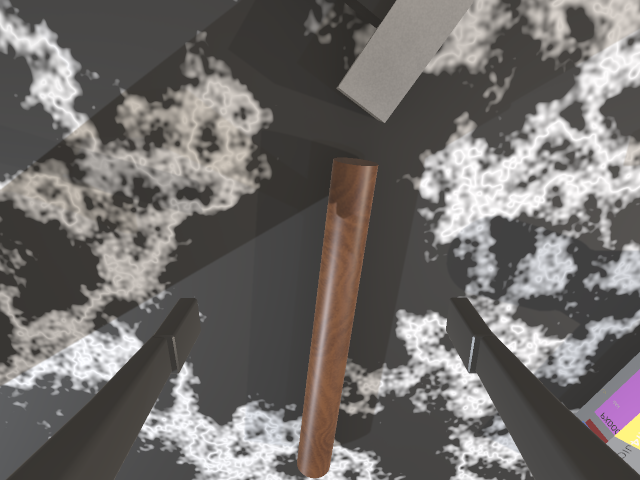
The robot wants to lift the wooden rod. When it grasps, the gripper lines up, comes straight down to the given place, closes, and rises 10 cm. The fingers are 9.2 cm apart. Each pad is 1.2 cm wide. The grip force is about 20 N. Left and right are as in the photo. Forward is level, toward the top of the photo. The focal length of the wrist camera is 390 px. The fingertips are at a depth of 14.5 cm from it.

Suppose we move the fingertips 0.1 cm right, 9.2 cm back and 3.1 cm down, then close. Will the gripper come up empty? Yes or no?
Yes

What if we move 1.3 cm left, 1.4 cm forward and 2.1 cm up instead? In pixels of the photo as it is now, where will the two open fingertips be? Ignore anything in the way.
[133, 312] and [431, 311]
